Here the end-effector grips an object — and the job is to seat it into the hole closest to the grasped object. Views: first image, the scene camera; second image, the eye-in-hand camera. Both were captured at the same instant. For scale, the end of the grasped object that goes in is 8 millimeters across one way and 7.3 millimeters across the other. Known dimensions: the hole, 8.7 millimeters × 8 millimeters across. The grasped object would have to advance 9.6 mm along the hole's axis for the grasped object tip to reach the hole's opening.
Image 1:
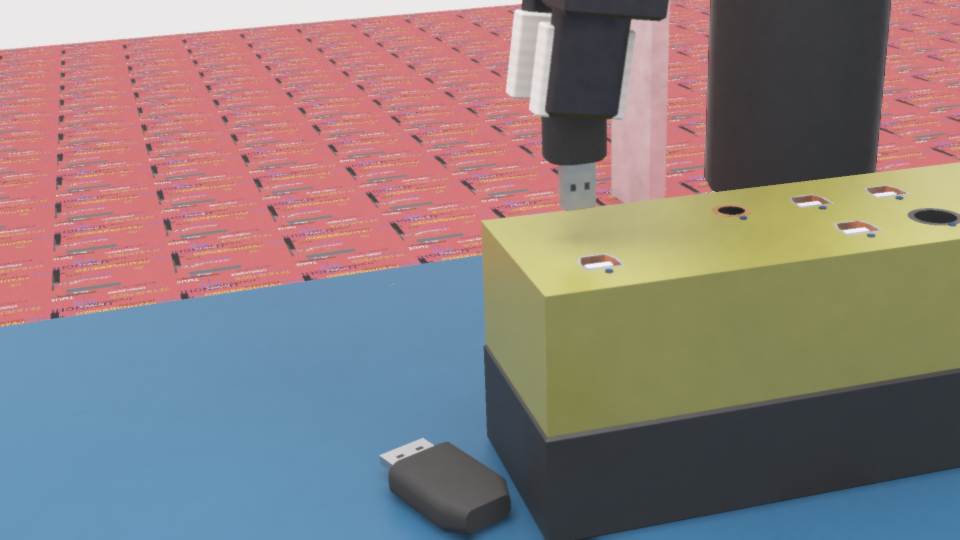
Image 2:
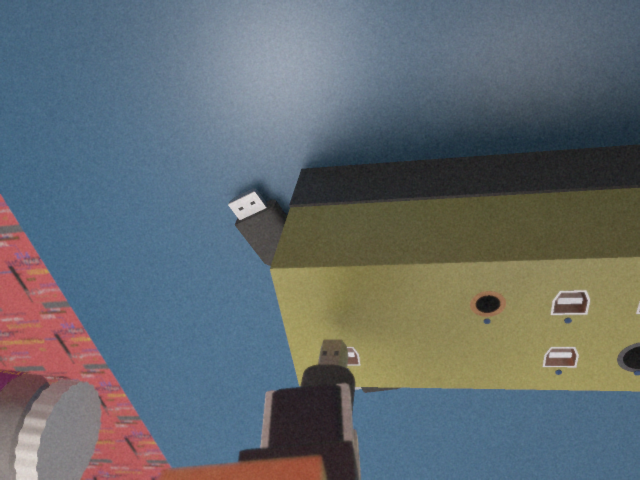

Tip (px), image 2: (334, 347)
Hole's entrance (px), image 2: (344, 356)
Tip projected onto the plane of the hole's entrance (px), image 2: (337, 325)
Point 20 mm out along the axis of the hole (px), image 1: (598, 180)
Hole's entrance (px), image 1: (598, 261)
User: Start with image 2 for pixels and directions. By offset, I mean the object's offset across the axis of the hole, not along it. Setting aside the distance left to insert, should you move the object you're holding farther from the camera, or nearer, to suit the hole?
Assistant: Farther
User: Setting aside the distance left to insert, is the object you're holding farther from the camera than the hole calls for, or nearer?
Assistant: Nearer
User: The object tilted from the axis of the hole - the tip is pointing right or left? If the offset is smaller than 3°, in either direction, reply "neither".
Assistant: neither
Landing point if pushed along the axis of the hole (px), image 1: (575, 241)
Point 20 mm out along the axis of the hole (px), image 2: (338, 406)
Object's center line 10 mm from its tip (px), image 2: (330, 373)
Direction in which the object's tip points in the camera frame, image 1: [0.05, 0.93, 0.37]
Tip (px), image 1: (575, 204)
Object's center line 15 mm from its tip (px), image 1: (574, 145)
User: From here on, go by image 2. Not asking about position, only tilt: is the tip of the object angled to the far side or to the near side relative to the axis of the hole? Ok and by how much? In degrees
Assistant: 0°
